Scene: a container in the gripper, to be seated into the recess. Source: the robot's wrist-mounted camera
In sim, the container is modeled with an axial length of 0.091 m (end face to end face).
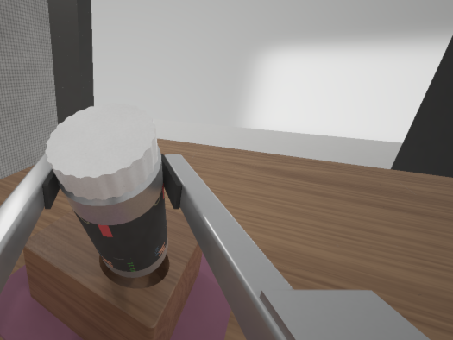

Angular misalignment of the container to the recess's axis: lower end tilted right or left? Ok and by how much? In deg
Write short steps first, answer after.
Lower end at [133, 242]
50 mm back along its center line: [119, 197]
If it were straight, that would be at [136, 170]
The difference has a component of 14.7 px left
At about 1.9 px/mm, that's 14.7 / 1.9 = 7.7 mm
Its tail end leans asin(7.7 / 50) = 9° that way, so its lower end points right
Answer: right, 9 deg

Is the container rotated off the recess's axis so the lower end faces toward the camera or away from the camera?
away

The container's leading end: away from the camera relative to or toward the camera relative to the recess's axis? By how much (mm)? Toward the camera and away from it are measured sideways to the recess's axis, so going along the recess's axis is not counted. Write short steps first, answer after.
Lower end at [133, 242], recess at [133, 258]
Gap along the axis ≈ 12.1 mm
Pushed straight in, it lands at [132, 257]
Its miss has a component of 0.9 px away from the camera
Scale that way ≈ 1.13 px/mm
Offset = 0.9 / 1.13 = 0.8 mm
Answer: away, 0.8 mm

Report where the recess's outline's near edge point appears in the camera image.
[132, 288]

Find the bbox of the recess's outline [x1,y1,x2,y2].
[99, 235, 169, 288]

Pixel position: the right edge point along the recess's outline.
[169, 261]

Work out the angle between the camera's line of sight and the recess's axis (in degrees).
47 deg

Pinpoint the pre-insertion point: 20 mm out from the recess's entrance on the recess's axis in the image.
[134, 233]
